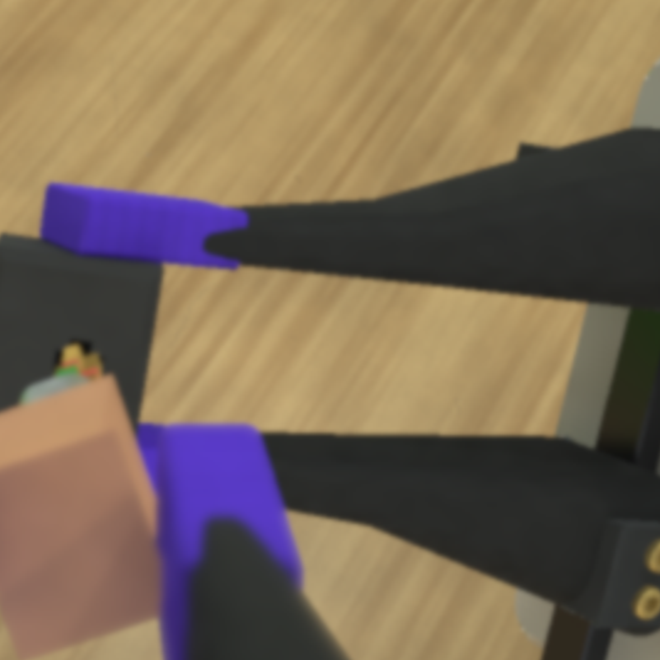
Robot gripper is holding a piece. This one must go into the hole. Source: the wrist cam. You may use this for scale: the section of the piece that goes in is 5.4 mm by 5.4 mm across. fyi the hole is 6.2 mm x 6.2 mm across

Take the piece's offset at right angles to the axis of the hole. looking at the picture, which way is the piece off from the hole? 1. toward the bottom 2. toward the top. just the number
2

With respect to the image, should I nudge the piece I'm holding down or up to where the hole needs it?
down

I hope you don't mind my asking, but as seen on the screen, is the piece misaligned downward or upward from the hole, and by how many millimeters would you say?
Upward, 2.0 mm

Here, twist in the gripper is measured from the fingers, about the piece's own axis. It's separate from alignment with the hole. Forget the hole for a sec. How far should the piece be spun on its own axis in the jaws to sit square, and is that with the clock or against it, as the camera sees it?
20 degrees with the clock

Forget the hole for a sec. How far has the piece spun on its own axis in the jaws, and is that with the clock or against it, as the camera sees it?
20 degrees against the clock

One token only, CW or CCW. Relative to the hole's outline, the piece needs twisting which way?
CW
